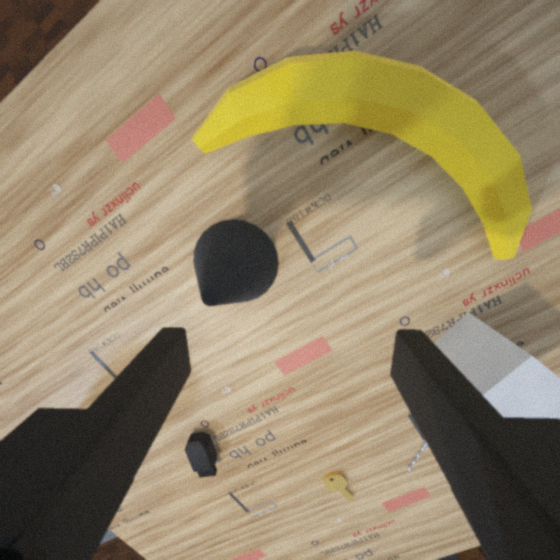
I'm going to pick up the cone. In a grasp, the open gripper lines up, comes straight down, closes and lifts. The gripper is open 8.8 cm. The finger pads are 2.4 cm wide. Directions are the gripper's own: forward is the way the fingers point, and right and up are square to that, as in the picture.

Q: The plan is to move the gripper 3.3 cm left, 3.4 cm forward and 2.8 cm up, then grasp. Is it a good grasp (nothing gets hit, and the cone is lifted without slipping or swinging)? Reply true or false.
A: true

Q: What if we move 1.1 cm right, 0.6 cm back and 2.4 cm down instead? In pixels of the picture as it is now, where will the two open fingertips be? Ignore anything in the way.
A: (215, 405) and (416, 409)

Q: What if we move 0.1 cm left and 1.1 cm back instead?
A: (176, 366) and (399, 369)

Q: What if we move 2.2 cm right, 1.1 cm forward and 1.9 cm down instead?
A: (245, 372) and (425, 374)

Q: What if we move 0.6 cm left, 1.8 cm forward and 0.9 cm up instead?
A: (188, 314) and (369, 315)
